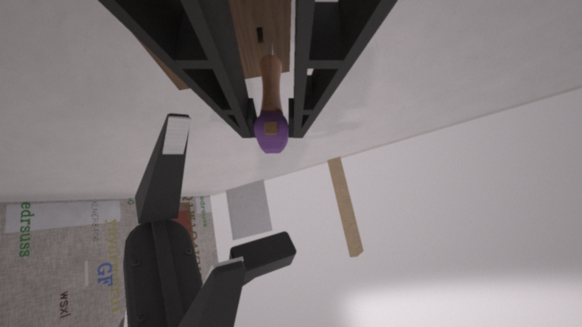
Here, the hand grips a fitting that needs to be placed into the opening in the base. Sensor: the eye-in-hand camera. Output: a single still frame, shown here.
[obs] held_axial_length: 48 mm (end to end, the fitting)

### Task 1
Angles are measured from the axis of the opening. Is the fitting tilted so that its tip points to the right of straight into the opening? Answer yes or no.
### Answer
yes
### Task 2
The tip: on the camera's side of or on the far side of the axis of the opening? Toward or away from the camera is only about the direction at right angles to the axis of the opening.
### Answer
far side
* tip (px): (270, 48)
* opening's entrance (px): (260, 35)
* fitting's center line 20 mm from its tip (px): (271, 89)
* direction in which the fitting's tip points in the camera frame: [-0.03, -0.98, 0.21]
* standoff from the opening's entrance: 2.3 mm
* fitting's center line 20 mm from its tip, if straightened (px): (278, 88)
